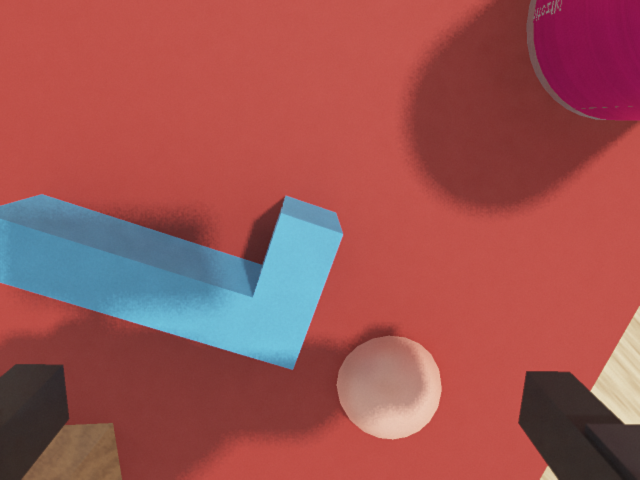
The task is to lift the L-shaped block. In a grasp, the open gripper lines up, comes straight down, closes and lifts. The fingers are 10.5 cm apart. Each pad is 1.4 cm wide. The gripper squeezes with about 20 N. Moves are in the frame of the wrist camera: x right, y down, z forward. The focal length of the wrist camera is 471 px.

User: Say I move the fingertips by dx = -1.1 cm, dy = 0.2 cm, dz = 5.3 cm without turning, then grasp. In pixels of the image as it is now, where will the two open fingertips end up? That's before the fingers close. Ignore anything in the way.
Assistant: (120, 344) and (425, 349)

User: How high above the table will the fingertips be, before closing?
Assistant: 2.2 cm

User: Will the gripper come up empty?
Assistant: Yes

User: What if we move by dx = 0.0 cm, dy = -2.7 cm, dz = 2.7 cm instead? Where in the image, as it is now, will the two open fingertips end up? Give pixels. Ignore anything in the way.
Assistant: (118, 264) and (481, 271)
